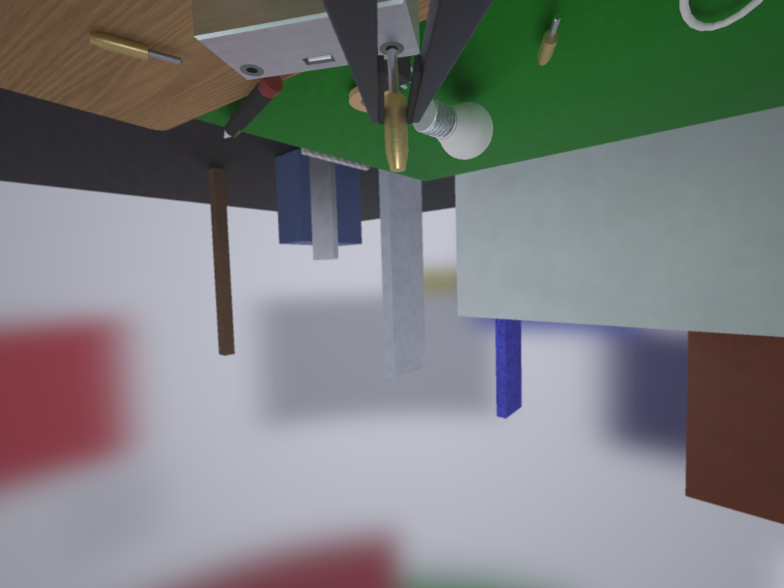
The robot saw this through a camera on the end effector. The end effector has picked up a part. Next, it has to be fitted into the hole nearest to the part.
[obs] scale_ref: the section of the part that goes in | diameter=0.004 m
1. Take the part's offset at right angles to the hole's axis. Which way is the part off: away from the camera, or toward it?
toward

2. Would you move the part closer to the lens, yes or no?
No

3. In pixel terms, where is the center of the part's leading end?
[392, 50]

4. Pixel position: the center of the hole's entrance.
[391, 48]

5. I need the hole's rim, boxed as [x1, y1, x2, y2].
[385, 45, 397, 52]

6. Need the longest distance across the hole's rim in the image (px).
12

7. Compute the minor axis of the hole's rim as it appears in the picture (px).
7

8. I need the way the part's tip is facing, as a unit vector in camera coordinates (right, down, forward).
[-0.05, -1.00, -0.06]

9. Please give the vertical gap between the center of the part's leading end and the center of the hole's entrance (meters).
0.0017

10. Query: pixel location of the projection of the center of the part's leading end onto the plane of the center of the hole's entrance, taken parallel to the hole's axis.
[391, 45]

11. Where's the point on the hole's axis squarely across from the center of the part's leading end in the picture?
[391, 53]
